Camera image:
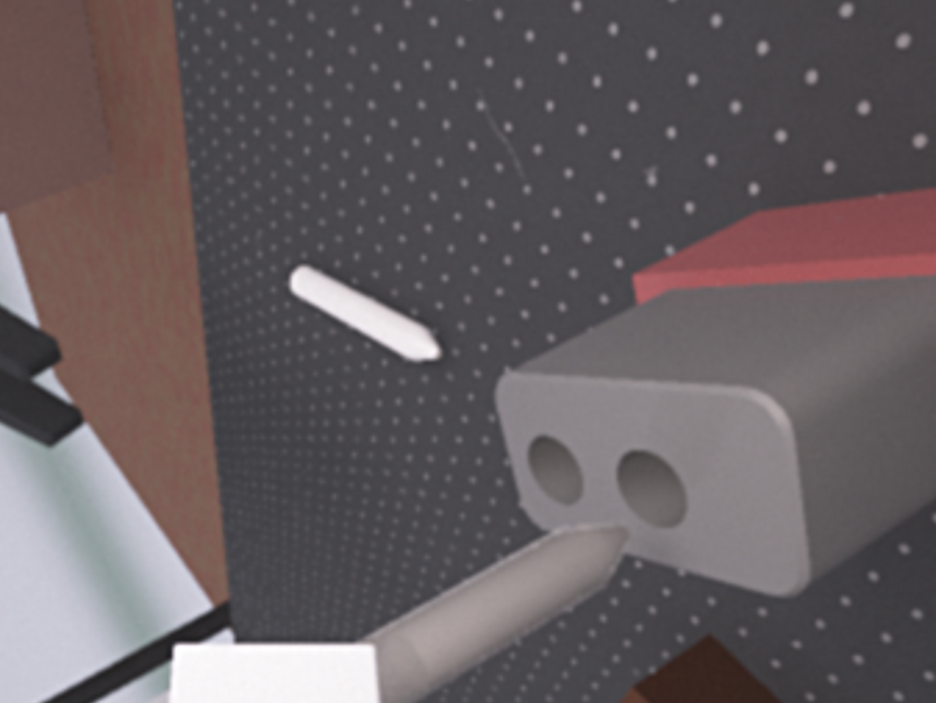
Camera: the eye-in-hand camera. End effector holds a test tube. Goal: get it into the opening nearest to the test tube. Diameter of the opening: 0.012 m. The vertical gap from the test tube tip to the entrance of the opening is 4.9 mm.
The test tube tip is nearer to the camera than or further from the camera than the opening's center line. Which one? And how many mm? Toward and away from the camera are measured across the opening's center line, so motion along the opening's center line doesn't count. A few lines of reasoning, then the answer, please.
Tip at (627, 530), opening at (650, 489)
Gap along the axis ≈ 4.9 mm
Pushed straight in, it lands at (653, 514)
Its miss has a component of 12.3 px further from the camera
Scale that way ≈ 4.82 px/mm
Offset = 12.3 / 4.82 = 2.6 mm
=> further, 2.6 mm
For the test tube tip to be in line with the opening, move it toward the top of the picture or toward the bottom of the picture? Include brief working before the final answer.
Tip at (627, 530), opening at (650, 489)
Gap along the axis ≈ 4.9 mm
Pushed straight in, it lands at (653, 514)
Its miss has a component of 23.2 px toward the bottom of the picture
Scale that way ≈ 7.36 px/mm
Offset = 23.2 / 7.36 = 3.2 mm
=> up
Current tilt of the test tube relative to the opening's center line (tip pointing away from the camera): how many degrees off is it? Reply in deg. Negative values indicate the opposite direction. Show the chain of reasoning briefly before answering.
If it were straight, the test tube would be seen about 54° from end-on
It's seen about 50° from end-on
Its rear end leans 54 - 50 = 4° nearer to the camera, so its tip points further from the camera
=> 4
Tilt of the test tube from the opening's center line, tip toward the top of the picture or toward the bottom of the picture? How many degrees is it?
down, 1 degree
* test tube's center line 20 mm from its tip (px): (518, 594)
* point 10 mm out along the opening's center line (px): (596, 522)
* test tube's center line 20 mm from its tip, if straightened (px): (515, 599)
